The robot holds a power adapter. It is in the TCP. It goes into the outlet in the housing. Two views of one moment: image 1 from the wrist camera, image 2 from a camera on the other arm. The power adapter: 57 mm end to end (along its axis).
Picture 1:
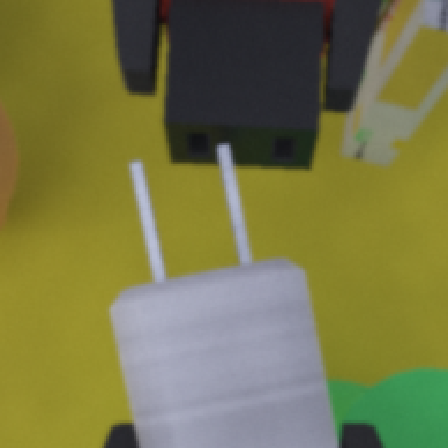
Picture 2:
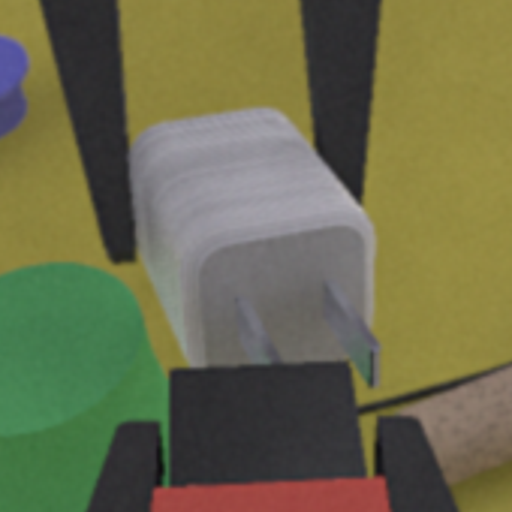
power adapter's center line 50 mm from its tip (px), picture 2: [224, 205]
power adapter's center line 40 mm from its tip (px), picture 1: [234, 423]
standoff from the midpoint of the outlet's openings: 2.4 mm
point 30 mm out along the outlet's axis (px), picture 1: [232, 346]
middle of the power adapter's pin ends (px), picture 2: [329, 379]
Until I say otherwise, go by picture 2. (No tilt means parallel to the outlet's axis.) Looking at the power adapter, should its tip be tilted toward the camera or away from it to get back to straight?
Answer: away
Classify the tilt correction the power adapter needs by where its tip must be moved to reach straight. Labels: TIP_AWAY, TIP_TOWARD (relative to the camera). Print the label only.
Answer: TIP_AWAY
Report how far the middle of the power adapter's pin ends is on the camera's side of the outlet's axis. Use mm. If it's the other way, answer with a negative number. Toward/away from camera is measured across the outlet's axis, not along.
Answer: 0.5
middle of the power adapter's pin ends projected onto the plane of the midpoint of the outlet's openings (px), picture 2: [331, 393]
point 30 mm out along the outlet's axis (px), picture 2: [249, 249]
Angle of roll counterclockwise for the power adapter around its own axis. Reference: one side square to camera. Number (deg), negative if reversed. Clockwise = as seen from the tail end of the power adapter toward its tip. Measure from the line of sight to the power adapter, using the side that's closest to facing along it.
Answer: 25
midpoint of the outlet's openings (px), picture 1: [241, 147]
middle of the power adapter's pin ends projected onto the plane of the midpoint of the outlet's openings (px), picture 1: [180, 140]
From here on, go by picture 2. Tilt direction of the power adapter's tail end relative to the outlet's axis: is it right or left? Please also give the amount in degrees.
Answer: left, 15 degrees
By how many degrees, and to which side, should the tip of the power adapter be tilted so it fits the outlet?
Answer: 15° to the left
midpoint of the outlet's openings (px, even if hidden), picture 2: [260, 403]
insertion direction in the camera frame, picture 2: [0.07, 0.75, -0.66]
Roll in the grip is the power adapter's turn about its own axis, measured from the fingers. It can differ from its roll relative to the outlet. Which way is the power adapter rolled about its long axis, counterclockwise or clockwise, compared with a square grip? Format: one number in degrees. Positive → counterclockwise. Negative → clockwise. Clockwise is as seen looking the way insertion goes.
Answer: -1
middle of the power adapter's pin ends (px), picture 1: [179, 156]
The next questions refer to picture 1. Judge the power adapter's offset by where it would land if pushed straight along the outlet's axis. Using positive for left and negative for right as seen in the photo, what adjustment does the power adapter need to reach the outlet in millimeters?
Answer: -9.0 mm
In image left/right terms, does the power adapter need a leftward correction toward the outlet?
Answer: No
